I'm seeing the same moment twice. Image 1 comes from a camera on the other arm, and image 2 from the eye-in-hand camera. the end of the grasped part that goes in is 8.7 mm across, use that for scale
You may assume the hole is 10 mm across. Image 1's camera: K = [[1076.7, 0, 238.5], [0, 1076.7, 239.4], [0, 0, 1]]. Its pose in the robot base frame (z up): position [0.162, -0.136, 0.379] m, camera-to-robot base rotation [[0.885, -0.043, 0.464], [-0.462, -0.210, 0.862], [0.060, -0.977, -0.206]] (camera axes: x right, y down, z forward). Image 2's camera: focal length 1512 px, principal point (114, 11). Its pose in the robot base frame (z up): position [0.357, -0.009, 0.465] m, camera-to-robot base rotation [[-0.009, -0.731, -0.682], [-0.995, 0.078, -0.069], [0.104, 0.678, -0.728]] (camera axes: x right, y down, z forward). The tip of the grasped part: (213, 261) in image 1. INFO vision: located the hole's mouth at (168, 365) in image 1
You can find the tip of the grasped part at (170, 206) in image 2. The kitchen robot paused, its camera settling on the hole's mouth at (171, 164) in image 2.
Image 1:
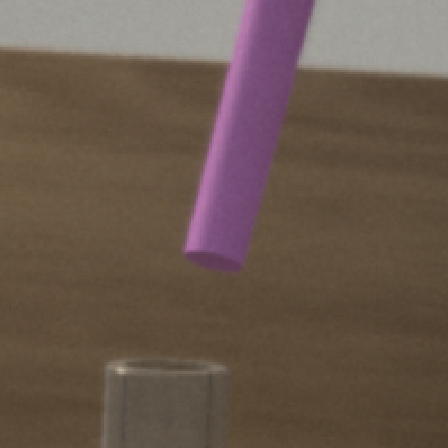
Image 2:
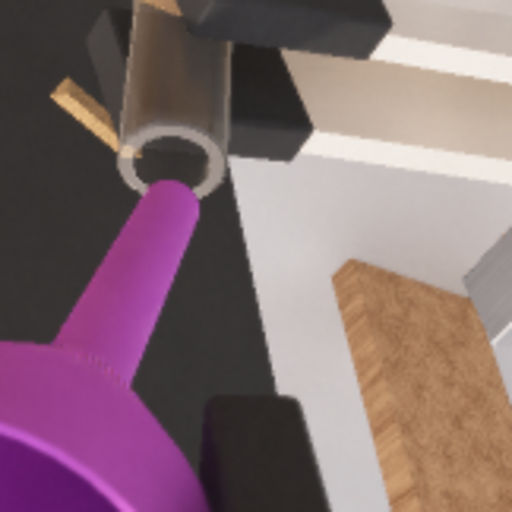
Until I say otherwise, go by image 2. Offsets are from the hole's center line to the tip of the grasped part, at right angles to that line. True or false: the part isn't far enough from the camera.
True
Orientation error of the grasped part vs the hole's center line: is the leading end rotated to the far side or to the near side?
Far side
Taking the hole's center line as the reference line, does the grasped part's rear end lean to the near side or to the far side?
Near side
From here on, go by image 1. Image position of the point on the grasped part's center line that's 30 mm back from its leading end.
(271, 38)
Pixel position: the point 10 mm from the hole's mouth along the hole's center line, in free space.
(173, 278)
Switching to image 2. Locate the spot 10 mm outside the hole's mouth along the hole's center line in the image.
(167, 221)
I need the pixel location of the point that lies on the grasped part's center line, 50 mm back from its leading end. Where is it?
(45, 453)
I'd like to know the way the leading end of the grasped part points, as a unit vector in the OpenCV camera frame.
[0.26, -0.32, 0.91]
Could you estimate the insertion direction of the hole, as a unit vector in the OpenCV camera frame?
[0.08, -0.61, 0.79]
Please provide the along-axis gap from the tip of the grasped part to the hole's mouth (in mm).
12.2 mm
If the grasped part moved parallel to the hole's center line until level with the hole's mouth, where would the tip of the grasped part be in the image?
(176, 137)
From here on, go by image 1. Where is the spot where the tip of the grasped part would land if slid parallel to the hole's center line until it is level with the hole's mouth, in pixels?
(207, 365)
